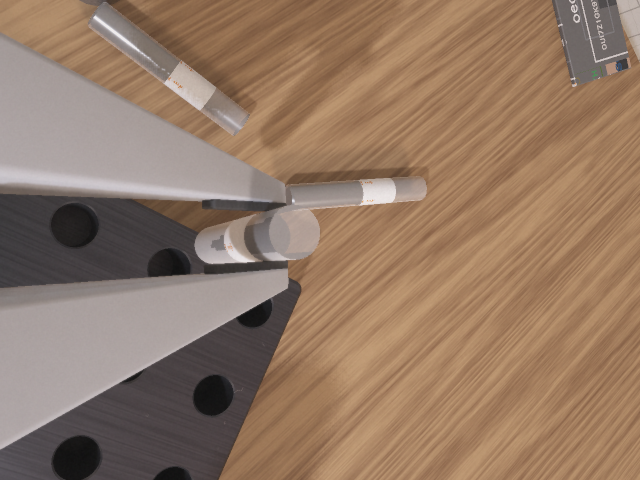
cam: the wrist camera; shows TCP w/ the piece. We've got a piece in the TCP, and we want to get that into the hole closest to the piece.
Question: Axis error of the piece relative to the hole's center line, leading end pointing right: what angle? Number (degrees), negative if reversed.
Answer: +1

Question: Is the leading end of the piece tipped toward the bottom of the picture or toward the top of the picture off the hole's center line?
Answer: down

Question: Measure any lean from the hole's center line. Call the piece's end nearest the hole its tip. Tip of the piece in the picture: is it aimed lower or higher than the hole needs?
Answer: lower

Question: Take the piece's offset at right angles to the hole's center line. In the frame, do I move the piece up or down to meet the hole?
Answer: down

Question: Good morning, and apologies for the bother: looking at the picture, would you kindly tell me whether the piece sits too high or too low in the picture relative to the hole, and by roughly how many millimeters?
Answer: Too high, by 9.9 mm
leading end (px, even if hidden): [212, 245]
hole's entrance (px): [170, 269]
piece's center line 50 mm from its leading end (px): [257, 238]
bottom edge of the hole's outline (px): [170, 289]
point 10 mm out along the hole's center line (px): [175, 270]
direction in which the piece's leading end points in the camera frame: [-0.41, 0.05, 0.91]
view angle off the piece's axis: 15°

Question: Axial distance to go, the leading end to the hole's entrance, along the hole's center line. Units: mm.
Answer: Unclear from nearly end-on: probably 28 to 54 mm. A look from the side would help.
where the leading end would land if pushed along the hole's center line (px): [191, 244]
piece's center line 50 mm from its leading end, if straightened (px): [259, 248]
